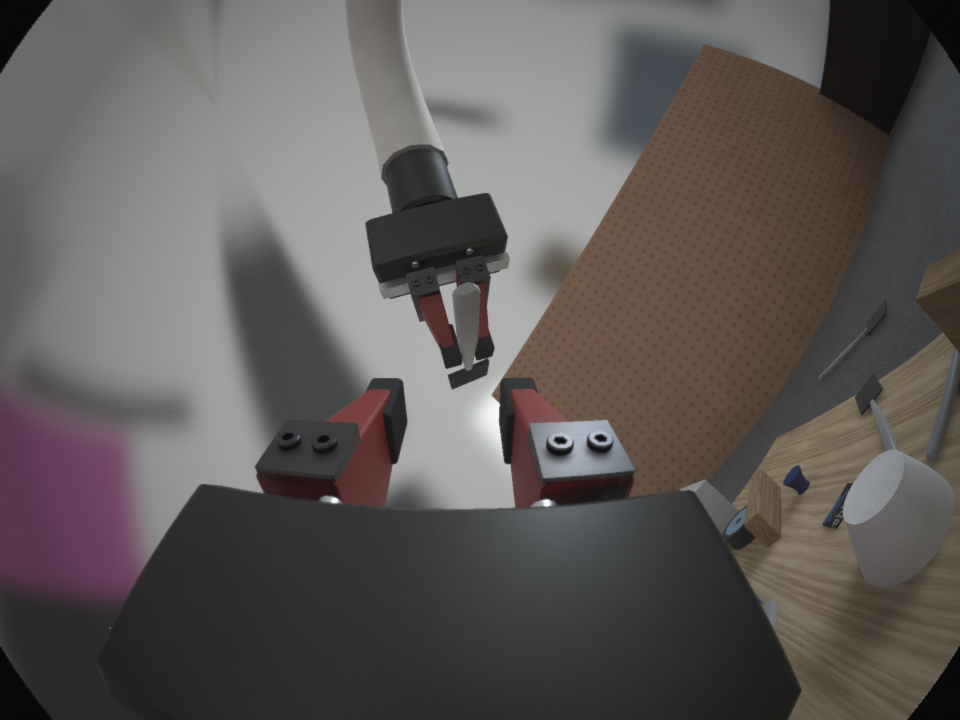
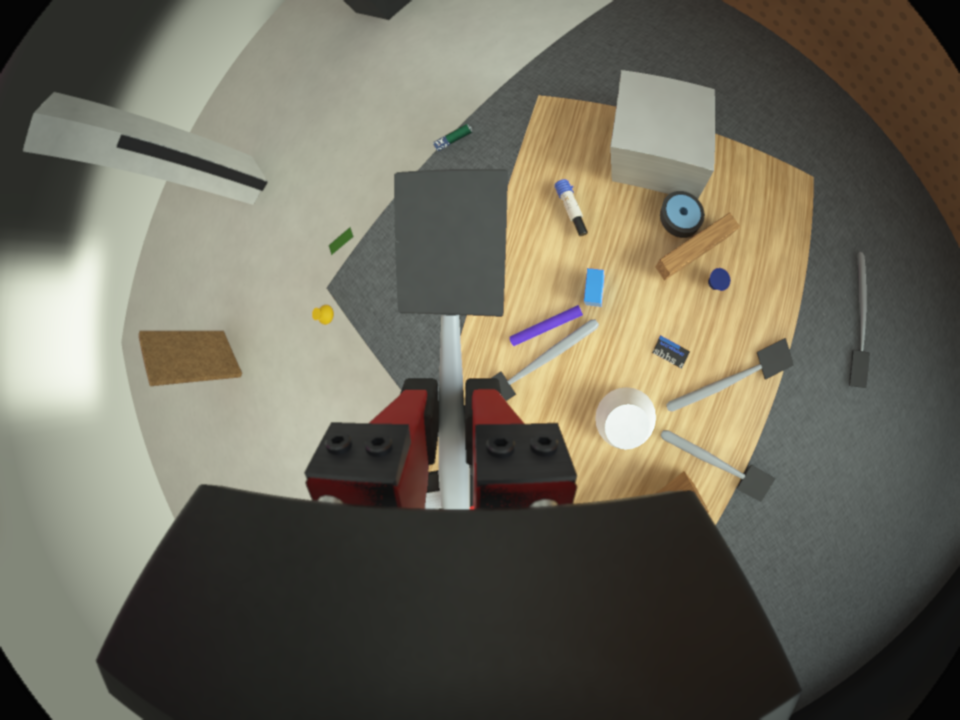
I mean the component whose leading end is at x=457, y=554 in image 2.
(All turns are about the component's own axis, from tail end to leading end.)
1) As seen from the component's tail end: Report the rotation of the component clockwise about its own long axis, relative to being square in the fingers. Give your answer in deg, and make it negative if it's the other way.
+7
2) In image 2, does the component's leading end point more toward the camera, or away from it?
away
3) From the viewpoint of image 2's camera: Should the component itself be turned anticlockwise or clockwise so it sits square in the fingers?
anticlockwise
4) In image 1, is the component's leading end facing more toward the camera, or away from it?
toward
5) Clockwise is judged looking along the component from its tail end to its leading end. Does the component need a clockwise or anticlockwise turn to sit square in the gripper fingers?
anticlockwise
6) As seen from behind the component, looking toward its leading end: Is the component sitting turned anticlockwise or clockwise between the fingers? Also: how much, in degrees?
clockwise, 7 degrees
